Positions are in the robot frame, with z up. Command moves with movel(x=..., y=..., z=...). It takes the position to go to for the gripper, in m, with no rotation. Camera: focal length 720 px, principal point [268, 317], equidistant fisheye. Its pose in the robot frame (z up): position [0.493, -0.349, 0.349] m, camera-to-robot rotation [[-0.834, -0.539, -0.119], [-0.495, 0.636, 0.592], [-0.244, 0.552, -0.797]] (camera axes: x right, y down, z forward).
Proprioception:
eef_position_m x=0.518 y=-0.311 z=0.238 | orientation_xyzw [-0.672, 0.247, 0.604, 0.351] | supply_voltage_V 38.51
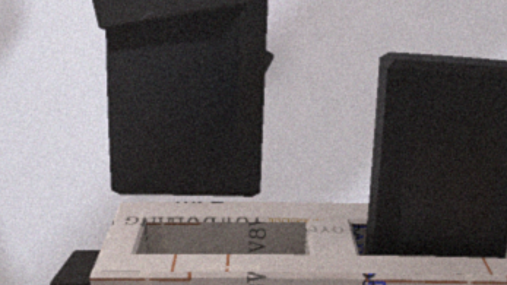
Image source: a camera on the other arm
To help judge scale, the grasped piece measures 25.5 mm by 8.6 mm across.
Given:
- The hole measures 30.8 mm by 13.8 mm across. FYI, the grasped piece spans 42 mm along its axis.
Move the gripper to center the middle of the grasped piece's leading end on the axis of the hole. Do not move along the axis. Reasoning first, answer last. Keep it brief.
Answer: Now at x=0.518 y=-0.311 z=0.238
Move by x=-0.005 y=-0.003 z=-0.003
x: 0.518 - 0.005 = 0.513
y: -0.311 - 0.003 = -0.314
z: 0.238 - 0.003 = 0.235
=> movel(x=0.513, y=-0.314, z=0.235)
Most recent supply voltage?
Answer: 38.51 V
